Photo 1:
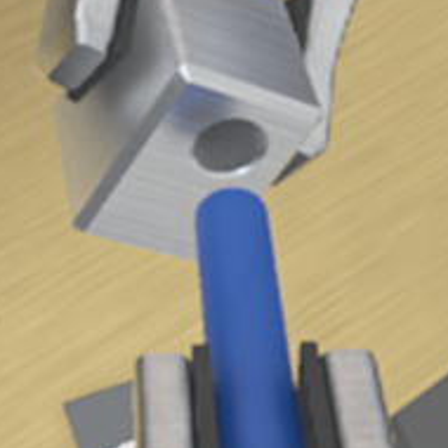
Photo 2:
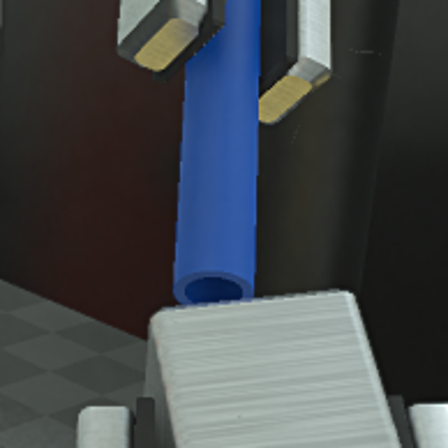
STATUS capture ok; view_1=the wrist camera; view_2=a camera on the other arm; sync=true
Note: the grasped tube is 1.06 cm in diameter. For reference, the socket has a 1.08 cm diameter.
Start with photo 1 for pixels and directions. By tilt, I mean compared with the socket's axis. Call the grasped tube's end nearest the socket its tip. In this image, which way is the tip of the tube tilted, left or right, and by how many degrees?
Right, 5 degrees

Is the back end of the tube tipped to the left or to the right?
left

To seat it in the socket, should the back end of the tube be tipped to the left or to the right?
right

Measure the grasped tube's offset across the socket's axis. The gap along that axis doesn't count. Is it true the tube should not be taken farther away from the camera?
Yes

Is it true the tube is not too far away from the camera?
No

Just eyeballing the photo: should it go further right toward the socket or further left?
It should go further right.

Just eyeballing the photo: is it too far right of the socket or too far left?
It's too far left.

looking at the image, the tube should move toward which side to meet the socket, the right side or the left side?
the right side

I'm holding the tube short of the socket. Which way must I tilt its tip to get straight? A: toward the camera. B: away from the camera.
A

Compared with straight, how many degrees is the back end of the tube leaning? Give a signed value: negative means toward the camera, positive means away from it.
-13°
